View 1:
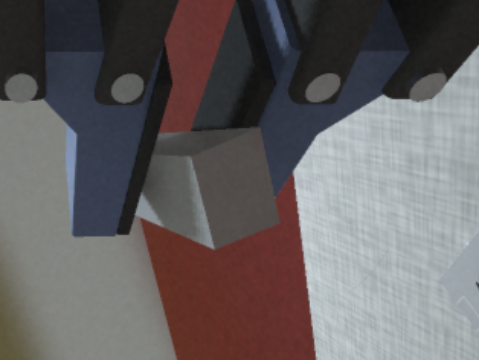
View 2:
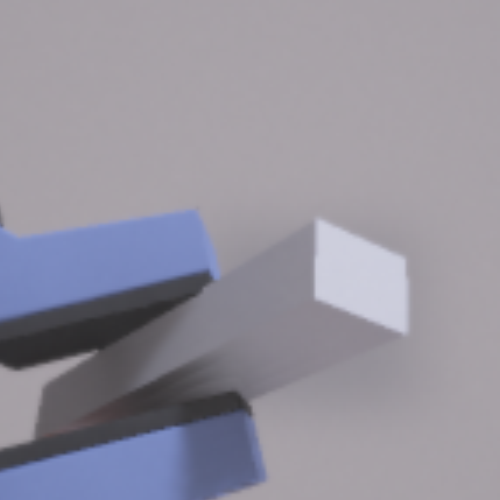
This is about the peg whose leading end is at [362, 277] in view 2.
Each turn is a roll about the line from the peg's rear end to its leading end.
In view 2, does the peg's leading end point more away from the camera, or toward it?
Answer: Toward

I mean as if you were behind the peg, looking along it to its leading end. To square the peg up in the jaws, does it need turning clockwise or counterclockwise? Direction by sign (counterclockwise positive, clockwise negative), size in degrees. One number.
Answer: -22
